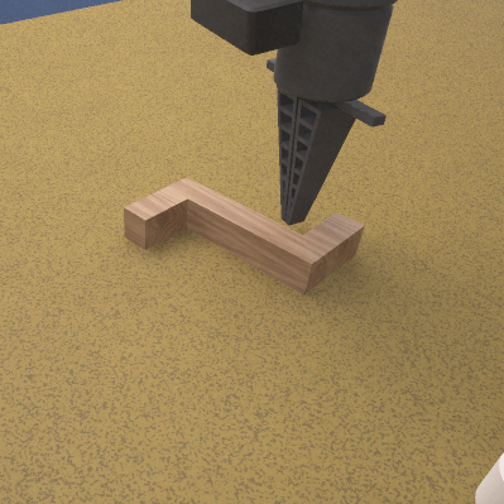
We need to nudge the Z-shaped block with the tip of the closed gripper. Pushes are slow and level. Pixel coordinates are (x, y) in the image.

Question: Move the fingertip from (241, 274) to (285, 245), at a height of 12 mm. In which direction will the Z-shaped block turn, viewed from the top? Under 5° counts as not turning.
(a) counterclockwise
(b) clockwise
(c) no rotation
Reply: a
